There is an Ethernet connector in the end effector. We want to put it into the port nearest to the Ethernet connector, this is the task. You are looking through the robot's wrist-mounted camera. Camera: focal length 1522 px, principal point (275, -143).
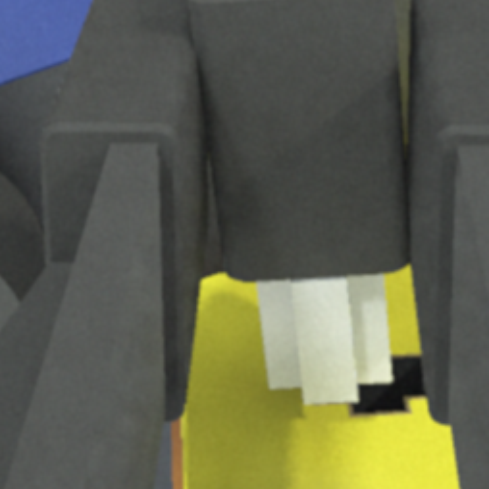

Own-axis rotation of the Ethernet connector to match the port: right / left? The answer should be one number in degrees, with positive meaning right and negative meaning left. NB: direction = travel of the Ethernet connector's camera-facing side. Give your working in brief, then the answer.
Across its leading end, its midline runs from (270, 365) to (389, 358)
Matched to the port, that would run from (270, 369) to (389, 353)
So it's rolled about 6° left
So: 6
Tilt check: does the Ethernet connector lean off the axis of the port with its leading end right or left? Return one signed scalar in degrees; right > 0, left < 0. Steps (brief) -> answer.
Leading end at (330, 361)
30 mm back along its center line: (304, 104)
If it were straight, that would be at (332, 75)
The difference has a component of 26.1 px left
At about 11.12 px/mm, that's 26.1 / 11.12 = 2.3 mm
Its back end leans asin(2.3 / 30) = 4° that way, so its leading end points right
So: 4
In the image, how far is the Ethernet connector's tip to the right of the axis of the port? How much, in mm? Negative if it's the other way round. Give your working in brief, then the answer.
Leading end at (330, 361), port at (372, 378)
Gap along the axis ≈ 4.8 mm
Pushed straight in, it lands at (329, 405)
Its miss has a component of 42.3 px left
Scale that way ≈ 10.12 px/mm
Offset = 42.3 / 10.12 = 4.2 mm
So: -4.2
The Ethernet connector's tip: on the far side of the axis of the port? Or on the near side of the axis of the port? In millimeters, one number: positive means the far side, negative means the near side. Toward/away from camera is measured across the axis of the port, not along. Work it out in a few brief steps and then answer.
Leading end at (330, 361), port at (372, 378)
Gap along the axis ≈ 4.8 mm
Pushed straight in, it lands at (329, 405)
Its miss has a component of 27.7 px to the near side
Scale that way ≈ 6.13 px/mm
Offset = 27.7 / 6.13 = 4.5 mm
So: -4.5
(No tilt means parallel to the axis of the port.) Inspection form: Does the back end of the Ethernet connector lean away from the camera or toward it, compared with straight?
The back end leans 10° toward the camera.
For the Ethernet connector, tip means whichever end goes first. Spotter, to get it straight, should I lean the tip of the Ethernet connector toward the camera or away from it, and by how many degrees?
Toward the camera, 10°
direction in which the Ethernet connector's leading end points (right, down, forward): [0.09, 0.90, 0.43]
